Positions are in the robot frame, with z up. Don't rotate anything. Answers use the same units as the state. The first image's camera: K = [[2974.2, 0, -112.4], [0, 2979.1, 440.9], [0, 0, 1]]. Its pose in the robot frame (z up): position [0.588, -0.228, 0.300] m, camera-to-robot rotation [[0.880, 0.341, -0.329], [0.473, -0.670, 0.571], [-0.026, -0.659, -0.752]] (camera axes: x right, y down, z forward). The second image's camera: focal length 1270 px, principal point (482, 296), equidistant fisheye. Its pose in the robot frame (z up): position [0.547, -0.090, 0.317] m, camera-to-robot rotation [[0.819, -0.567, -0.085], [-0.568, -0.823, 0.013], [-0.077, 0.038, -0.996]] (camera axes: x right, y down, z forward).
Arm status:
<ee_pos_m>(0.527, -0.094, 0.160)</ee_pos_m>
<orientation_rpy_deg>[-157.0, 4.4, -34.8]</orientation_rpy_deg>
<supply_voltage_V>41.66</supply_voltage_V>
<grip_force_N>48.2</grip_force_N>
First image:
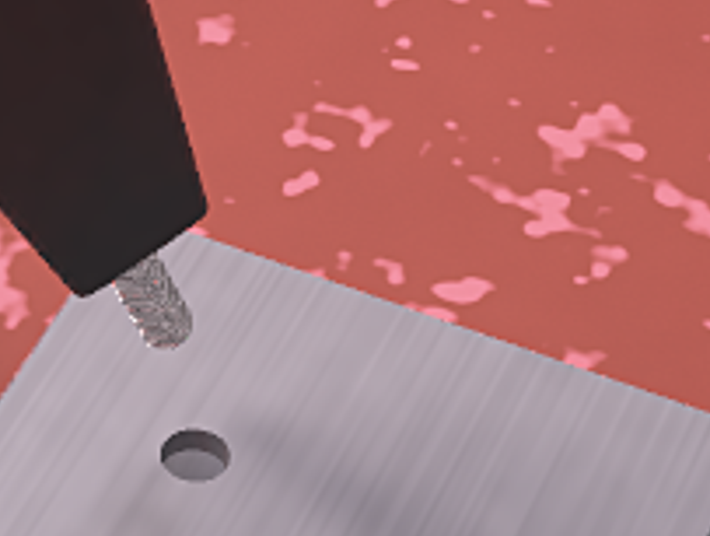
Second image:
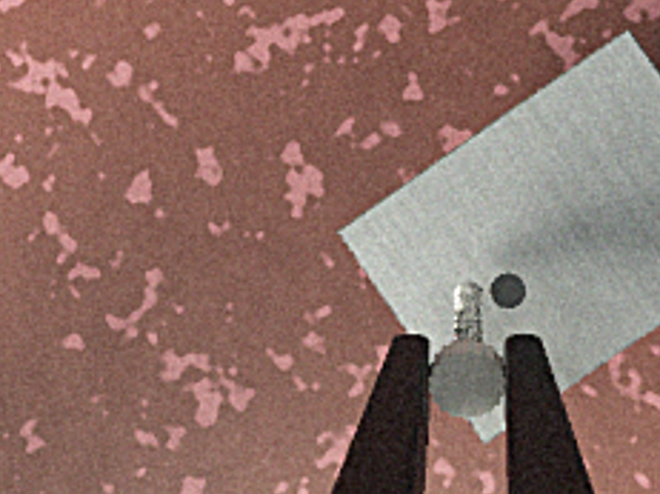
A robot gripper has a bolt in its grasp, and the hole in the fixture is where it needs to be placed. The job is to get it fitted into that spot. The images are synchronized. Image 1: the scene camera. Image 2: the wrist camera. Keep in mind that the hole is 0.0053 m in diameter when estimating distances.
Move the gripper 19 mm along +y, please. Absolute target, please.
(0.527, -0.075, 0.160)
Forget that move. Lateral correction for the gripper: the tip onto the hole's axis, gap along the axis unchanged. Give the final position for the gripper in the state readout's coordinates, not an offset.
(0.531, -0.097, 0.160)
